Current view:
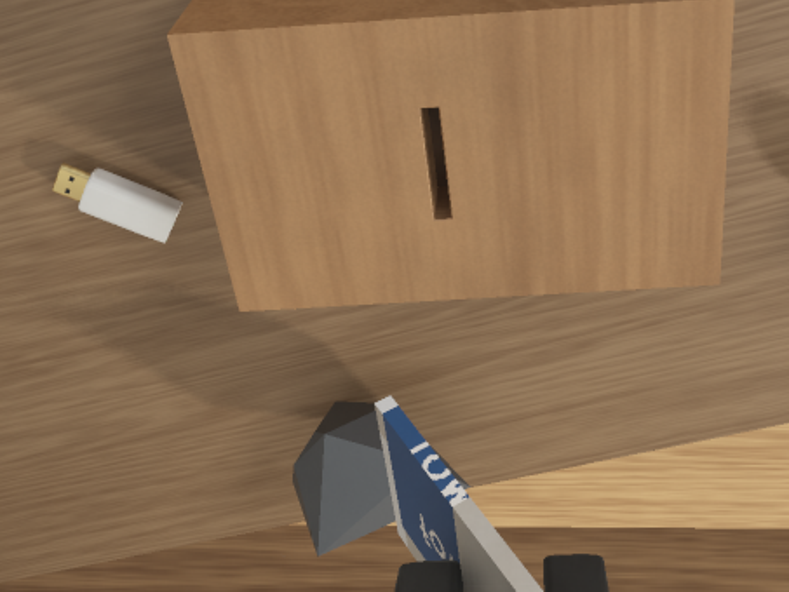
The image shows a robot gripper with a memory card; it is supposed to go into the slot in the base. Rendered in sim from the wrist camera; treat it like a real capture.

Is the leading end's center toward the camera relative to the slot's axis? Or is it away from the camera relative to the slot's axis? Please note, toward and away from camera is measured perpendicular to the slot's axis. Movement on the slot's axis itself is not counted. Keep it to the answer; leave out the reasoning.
toward
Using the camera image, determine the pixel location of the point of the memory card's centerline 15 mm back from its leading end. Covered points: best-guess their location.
[456, 553]
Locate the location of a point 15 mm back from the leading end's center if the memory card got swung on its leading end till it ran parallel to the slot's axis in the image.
[381, 572]
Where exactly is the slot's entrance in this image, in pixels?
[436, 165]
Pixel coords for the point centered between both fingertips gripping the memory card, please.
[502, 573]
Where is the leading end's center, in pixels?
[393, 466]
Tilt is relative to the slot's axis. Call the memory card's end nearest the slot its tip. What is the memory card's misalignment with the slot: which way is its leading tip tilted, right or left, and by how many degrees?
Left, 33.0 degrees
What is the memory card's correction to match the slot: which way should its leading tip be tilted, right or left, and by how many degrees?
Right, 33.0 degrees
